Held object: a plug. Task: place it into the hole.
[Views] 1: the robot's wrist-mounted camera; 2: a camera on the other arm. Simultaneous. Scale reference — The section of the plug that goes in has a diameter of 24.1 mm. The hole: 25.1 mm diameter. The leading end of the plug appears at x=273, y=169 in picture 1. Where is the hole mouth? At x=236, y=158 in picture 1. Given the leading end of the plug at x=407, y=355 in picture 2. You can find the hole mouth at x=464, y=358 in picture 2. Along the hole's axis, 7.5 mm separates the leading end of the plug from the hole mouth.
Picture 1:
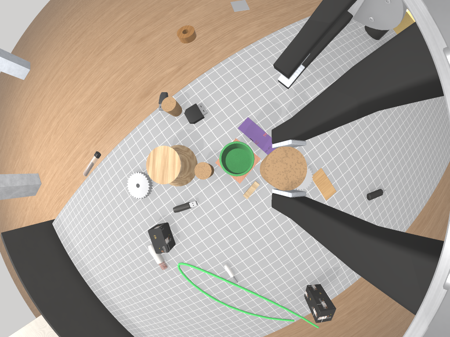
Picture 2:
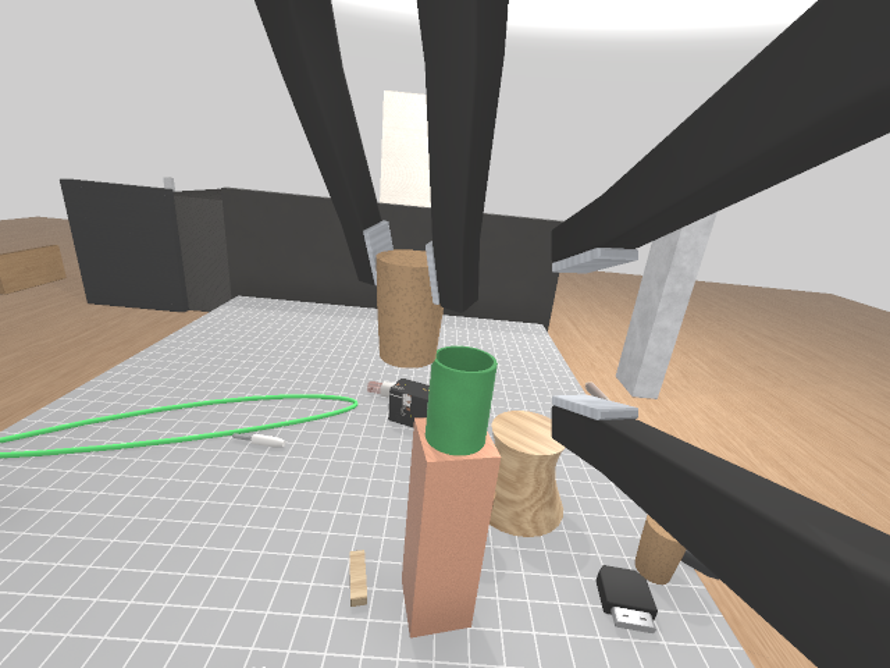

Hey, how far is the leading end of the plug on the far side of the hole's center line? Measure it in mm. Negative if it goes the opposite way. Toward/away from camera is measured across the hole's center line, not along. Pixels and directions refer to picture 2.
-18.6
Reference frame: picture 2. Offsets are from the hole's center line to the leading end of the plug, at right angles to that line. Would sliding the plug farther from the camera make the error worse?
No
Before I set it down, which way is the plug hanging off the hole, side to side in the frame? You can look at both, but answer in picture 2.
Left
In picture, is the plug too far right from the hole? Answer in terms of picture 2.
No
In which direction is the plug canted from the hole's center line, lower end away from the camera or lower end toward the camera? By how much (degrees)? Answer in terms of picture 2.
2 degrees away
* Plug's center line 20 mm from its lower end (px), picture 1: x=279, y=168
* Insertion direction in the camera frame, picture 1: [0.09, 0.00, 1.00]
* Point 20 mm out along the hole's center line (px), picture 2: x=470, y=314
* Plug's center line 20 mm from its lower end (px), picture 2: x=410, y=306
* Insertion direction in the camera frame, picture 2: [-0.09, 0.93, 0.36]
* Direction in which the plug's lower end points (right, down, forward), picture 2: [-0.08, 0.92, 0.39]
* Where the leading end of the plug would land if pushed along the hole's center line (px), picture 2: x=406, y=372
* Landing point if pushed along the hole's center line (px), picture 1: x=272, y=168
